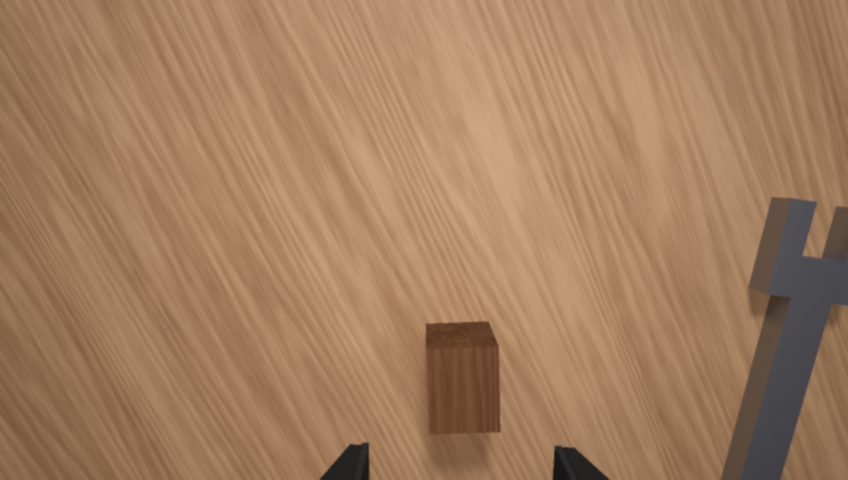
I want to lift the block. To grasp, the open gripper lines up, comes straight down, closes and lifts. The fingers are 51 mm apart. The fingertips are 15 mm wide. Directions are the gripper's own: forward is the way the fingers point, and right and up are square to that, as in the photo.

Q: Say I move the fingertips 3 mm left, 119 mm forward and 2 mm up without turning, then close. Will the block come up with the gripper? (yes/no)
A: no
